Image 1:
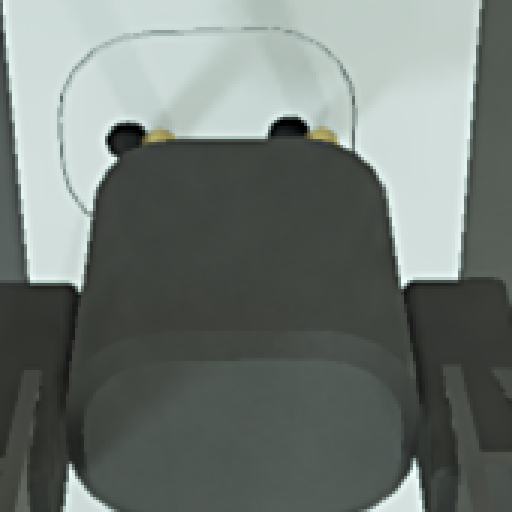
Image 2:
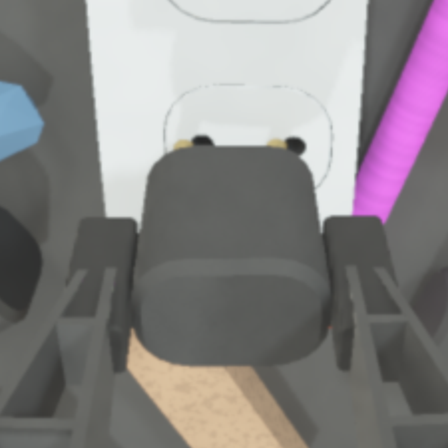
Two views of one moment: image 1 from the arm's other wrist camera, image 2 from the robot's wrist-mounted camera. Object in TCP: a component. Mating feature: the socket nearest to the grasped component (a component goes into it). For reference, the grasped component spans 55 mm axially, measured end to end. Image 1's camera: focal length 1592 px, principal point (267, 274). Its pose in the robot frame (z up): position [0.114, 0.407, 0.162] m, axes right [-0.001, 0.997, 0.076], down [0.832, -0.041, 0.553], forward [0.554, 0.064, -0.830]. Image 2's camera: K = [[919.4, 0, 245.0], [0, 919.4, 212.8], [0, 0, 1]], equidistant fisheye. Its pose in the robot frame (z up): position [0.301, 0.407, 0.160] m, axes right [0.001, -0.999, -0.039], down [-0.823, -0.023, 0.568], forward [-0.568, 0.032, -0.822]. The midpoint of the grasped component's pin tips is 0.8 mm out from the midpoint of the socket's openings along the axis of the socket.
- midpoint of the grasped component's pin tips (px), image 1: (240, 141)
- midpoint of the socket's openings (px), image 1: (208, 138)
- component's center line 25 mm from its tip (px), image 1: (241, 259)
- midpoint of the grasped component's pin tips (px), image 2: (229, 146)
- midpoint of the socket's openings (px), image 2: (248, 145)
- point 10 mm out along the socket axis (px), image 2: (246, 171)
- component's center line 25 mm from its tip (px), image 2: (230, 215)
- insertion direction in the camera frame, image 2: [0.04, -0.57, 0.82]
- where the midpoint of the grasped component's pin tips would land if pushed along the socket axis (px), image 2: (230, 144)
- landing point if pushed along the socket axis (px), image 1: (240, 138)
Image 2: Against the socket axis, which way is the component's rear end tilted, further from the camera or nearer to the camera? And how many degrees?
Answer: nearer, 0.7 deg
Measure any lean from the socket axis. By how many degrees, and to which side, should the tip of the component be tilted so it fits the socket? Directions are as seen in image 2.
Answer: 3.3° to the right
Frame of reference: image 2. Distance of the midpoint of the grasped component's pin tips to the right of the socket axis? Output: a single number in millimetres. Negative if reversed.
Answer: -4
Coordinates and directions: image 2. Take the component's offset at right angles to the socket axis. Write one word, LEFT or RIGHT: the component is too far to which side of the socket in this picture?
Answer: LEFT
